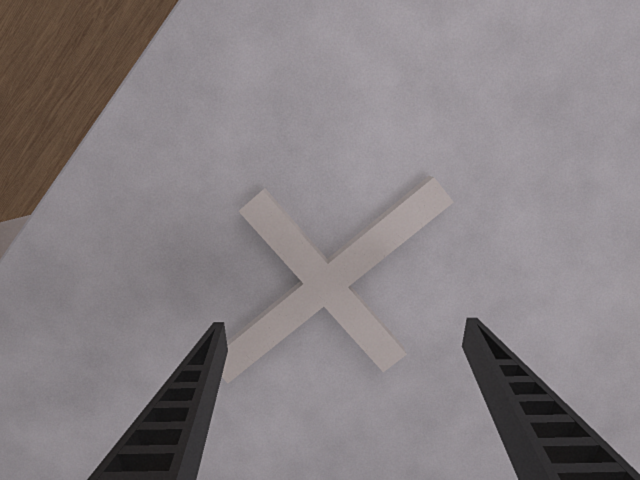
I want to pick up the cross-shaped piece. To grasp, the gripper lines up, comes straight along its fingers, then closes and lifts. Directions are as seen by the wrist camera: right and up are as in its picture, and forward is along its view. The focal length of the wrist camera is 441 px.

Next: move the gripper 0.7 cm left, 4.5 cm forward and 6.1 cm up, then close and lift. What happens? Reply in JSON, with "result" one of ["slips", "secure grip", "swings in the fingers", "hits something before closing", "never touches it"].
{"result": "never touches it"}
